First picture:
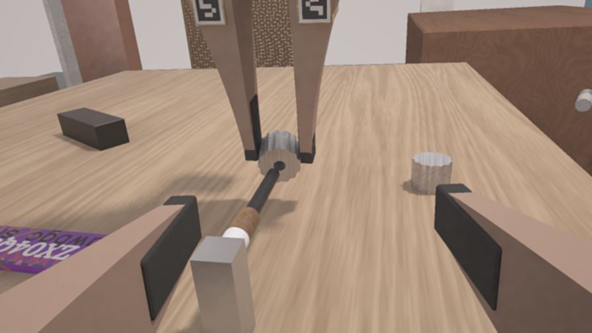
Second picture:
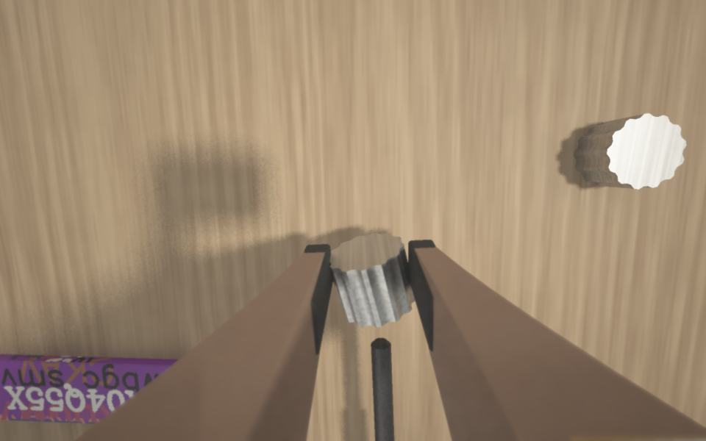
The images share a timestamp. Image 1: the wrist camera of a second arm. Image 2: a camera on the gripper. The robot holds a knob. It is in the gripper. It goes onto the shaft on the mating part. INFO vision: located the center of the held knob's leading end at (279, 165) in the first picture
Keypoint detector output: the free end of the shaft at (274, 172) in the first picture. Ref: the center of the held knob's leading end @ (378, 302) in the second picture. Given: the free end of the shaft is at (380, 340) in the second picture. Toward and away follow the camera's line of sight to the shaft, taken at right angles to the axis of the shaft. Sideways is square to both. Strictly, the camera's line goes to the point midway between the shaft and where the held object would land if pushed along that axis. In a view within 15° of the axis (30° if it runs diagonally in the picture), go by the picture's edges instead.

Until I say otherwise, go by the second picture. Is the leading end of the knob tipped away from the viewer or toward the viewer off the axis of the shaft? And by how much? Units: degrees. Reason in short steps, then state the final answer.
If it were straight, the knob would be seen about 68° from end-on
It's seen about 56° from end-on
Its back end leans 68 - 56 = 12° toward the viewer, so its leading end points away from the viewer
=> 12 deg away
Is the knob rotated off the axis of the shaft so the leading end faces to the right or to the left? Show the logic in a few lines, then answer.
Leading end at (378, 302)
20 mm back along its center line: (365, 253)
If it were straight, that would be at (376, 247)
The difference has a component of 11.0 px to the left
At about 2.94 px/mm, that's 11.0 / 2.94 = 3.7 mm
Its back end leans asin(3.7 / 20) = 11° that way, so its leading end points to the right
=> Right
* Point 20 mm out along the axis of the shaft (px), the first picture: (281, 159)
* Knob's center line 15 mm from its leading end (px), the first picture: (279, 152)
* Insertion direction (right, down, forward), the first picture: [-0.19, 0.39, -0.90]
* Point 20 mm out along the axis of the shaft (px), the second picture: (378, 286)
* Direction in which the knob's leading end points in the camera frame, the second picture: [0.25, 0.91, 0.35]
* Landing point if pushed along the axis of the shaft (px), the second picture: (380, 338)
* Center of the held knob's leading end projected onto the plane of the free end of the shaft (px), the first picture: (274, 175)
